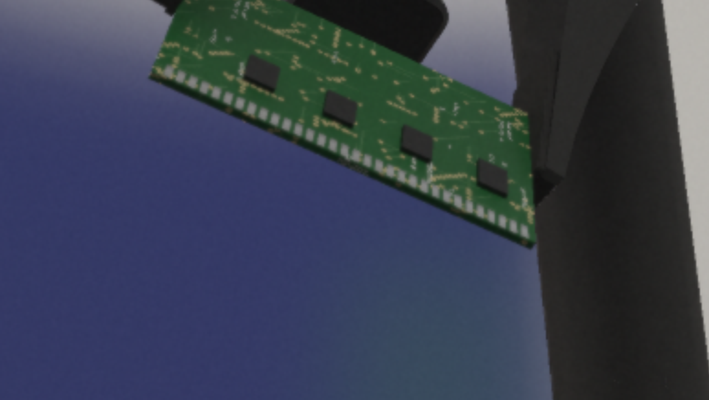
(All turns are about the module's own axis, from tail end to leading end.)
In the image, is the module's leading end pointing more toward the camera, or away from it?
Toward
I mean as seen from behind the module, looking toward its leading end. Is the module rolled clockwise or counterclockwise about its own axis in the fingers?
Clockwise
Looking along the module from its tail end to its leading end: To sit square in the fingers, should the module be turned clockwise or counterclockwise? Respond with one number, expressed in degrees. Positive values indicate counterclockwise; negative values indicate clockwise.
+7
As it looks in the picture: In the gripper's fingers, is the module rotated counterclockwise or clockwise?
Counterclockwise
